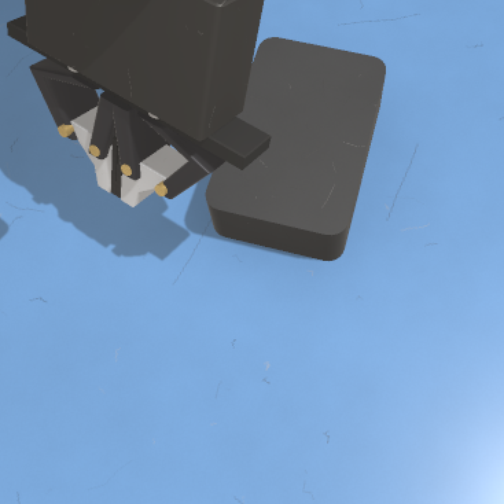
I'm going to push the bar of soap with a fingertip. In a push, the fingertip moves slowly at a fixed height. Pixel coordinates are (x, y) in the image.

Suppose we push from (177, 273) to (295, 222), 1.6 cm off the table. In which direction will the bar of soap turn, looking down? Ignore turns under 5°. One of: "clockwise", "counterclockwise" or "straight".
counterclockwise
